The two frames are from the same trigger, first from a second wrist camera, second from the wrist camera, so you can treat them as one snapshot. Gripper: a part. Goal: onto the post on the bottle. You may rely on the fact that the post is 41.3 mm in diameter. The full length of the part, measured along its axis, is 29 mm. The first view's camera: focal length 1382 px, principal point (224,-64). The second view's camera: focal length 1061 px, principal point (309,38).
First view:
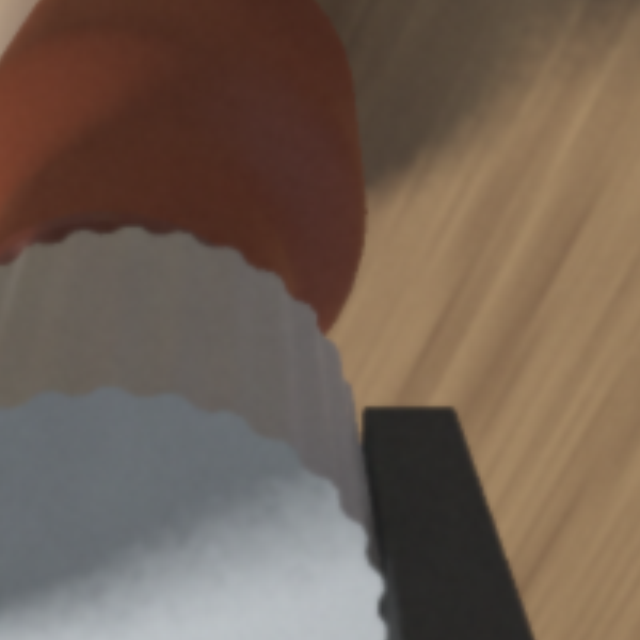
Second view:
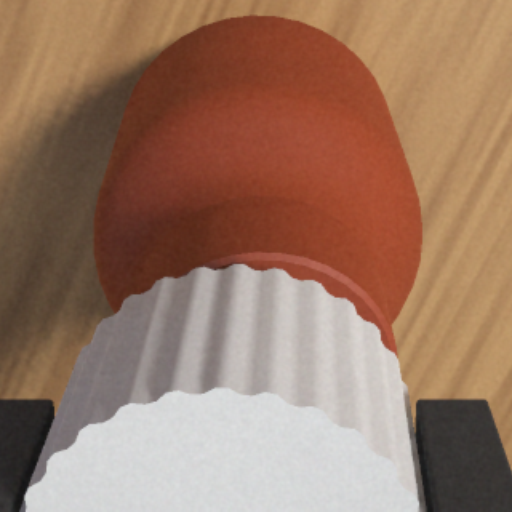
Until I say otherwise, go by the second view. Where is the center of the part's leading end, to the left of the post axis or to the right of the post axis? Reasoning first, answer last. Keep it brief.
Leading end at (238,420), post at (261,379)
Gap along the axis ≈ 9.6 mm
Pushed straight on, it lands at (239,380)
Its miss has a component of 22.4 px left
Scale that way ≈ 6.73 px/mm
Offset = 22.4 / 6.73 = 3.3 mm
Answer: Left
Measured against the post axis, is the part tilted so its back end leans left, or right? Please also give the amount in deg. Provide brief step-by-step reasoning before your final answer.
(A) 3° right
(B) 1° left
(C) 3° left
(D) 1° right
Leading end at (238,420)
10 mm back along its center line: (233,467)
If it were straight, that would be at (237,469)
The difference has a component of 4.1 px left
At about 7.65 px/mm, that's 4.1 / 7.65 = 0.5 mm
Its back end leans asin(0.5 / 10) = 3° that way, so its leading end points right
Answer: C
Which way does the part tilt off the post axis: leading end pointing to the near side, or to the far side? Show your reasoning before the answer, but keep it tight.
If it were straight, the part would be seen about 37° from end-on
It's seen about 35° from end-on
Its back end leans 37 - 35 = 2° to the near side, so its leading end points to the far side
Answer: Far side
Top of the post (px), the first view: (112,381)
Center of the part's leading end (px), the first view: (131,431)
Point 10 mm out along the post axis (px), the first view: (100,432)
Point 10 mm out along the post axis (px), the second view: (262,422)
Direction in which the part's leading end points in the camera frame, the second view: [0.00, -0.26, 0.97]
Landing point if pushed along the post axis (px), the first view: (141,382)
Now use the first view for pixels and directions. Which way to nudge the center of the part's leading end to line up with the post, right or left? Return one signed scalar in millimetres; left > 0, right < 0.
3.3
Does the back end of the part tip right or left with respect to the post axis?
Right
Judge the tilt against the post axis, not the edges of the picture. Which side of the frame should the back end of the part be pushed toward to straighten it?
Left
